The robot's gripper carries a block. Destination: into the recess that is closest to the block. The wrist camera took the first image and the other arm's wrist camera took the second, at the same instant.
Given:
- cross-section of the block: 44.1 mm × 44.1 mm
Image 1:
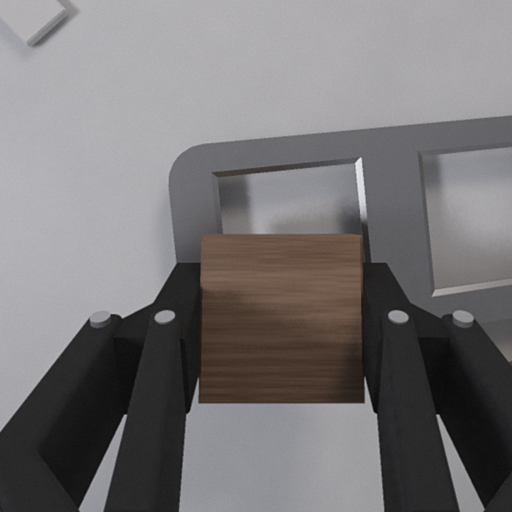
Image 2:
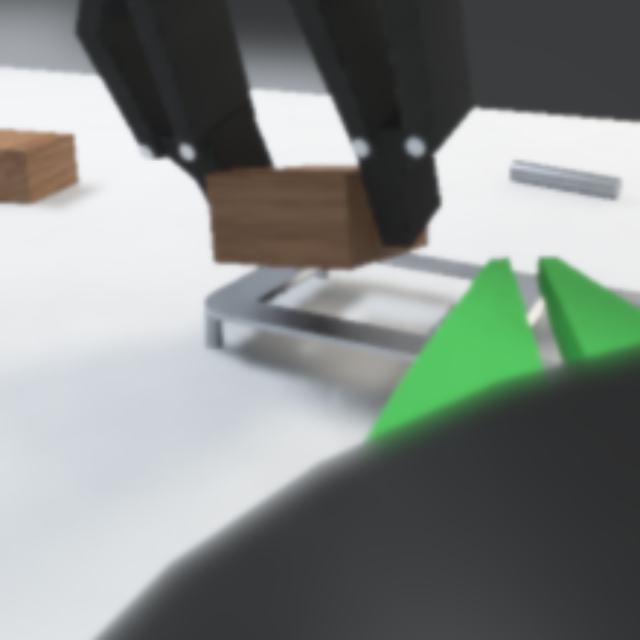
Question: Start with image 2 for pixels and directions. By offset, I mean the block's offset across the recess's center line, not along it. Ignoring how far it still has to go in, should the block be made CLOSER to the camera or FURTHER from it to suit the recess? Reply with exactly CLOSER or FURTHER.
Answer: FURTHER
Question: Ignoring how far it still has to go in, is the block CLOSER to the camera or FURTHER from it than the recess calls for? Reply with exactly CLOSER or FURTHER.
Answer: CLOSER
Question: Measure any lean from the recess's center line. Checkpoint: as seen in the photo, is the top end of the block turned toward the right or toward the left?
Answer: left
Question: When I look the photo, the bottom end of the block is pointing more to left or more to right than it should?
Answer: right
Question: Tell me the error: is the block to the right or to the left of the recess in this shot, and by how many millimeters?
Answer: To the left, 15 millimeters
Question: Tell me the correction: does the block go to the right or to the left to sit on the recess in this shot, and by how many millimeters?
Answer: To the right, 15 millimeters
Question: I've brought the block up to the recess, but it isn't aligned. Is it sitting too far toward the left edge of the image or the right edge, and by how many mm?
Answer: The left edge, 15 mm
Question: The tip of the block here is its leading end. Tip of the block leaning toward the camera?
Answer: Yes
